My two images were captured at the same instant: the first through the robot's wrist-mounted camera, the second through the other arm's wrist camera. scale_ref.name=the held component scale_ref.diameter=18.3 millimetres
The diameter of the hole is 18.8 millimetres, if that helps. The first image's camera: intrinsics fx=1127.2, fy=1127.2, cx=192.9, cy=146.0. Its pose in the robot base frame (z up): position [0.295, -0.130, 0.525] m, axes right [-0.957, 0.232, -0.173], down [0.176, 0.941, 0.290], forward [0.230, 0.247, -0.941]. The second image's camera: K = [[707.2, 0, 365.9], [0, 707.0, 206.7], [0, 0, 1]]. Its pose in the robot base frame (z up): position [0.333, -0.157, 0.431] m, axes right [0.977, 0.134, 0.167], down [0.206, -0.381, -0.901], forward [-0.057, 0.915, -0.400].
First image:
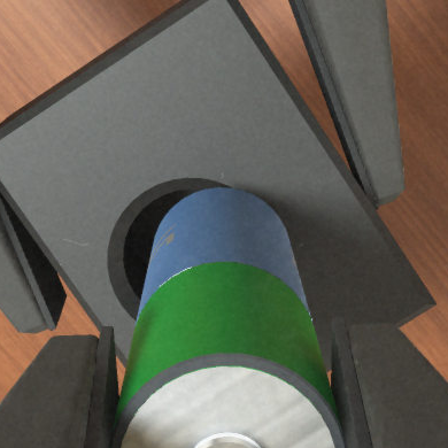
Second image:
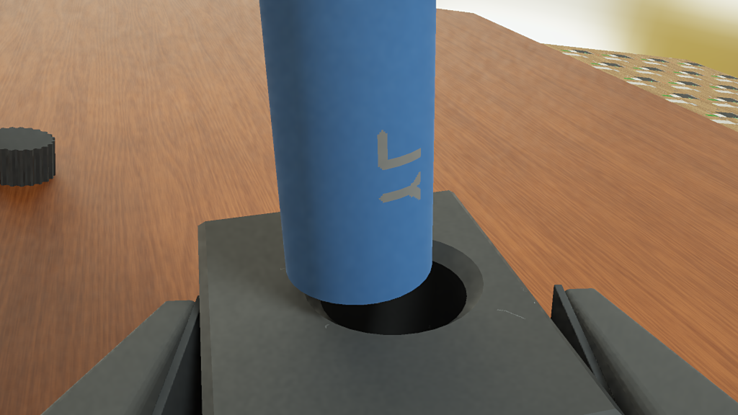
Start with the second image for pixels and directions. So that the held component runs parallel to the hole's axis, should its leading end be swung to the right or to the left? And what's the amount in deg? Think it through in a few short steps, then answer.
Leading end at [358, 264]
30 mm back along its center line: [349, 25]
If it were straight, that would be at [349, 23]
The difference has a component of 0.1 px to the left
At about 9.44 px/mm, that's 0.1 / 9.44 = 0.0 mm
Its back end leans asin(0.0 / 30) = 0° that way
Final answer: 0°
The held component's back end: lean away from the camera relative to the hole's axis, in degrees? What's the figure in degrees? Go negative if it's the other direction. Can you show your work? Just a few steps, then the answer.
If it were straight, the held component would be seen about 58° from end-on
It's seen about 57° from end-on
Its back end leans 58 - 57 = 1° nearer to the camera, so its leading end points further from the camera
Final answer: -1
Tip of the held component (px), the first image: [221, 254]
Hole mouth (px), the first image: [191, 260]
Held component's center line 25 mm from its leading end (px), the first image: [223, 311]
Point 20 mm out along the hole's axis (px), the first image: [189, 307]
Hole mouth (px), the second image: [392, 279]
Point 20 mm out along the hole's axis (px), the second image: [390, 132]
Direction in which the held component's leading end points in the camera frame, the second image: [0.03, 0.88, 0.47]
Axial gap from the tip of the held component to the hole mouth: 2.4 mm
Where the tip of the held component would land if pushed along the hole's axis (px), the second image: [359, 280]
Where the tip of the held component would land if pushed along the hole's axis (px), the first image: [221, 250]
